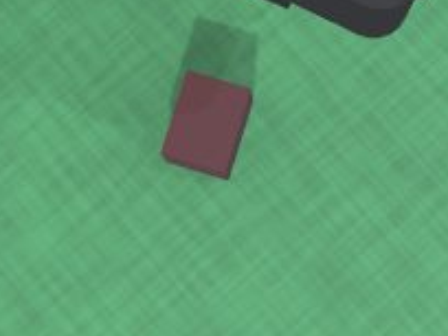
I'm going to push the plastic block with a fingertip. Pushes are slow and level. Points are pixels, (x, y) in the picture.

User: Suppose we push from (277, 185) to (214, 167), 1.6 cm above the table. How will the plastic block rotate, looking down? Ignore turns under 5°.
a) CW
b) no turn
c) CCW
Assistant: a
